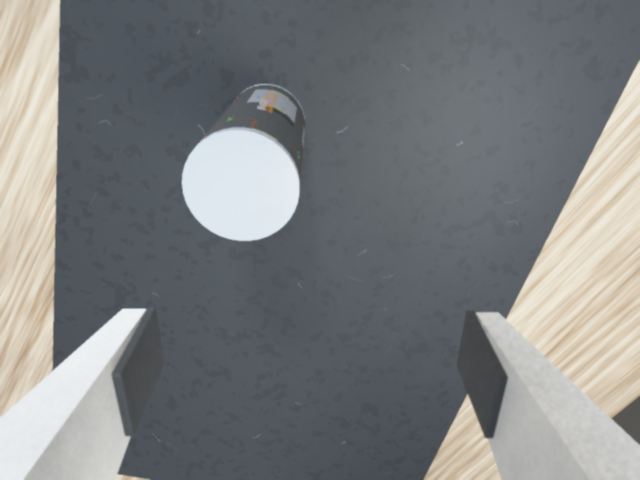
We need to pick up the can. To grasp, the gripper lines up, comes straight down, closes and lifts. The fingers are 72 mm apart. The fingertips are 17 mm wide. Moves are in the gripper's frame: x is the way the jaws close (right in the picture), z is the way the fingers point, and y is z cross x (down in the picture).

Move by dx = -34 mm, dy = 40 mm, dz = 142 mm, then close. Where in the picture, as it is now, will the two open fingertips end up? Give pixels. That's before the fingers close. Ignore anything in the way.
(182, 233) and (316, 235)

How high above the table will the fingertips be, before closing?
106 mm

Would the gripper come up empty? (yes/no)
yes

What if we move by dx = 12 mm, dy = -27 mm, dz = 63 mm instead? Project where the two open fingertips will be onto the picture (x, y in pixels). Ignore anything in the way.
(242, 153) and (457, 156)

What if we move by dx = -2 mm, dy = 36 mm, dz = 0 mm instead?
(168, 441) and (433, 443)
